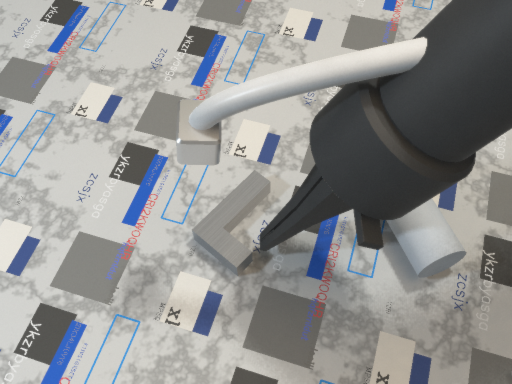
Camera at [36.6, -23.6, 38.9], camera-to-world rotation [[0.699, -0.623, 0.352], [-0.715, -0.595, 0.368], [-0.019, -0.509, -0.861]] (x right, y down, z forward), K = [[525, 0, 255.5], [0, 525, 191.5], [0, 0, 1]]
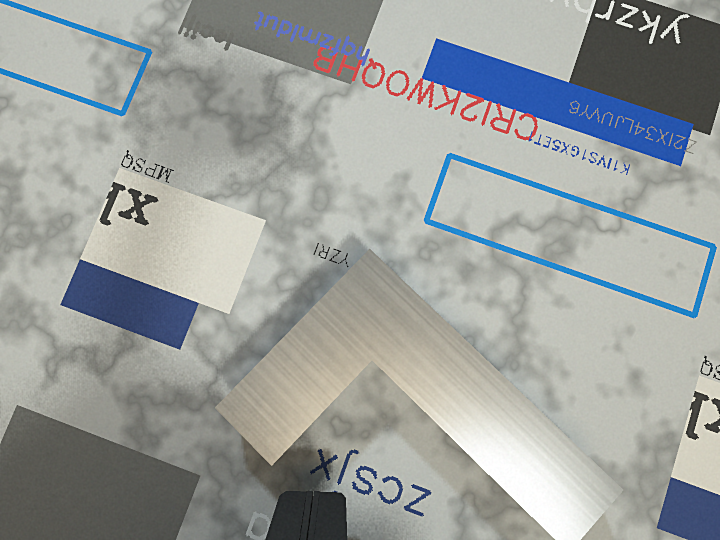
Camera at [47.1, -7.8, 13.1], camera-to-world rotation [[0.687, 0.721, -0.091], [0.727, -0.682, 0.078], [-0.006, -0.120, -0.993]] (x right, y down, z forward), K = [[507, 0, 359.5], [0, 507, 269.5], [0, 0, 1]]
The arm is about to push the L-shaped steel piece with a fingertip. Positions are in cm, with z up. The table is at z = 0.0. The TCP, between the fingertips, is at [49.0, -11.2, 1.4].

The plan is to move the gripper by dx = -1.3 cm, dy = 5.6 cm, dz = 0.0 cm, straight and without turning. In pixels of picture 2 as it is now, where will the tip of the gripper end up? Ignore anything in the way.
[454, 281]

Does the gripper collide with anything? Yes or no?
Yes
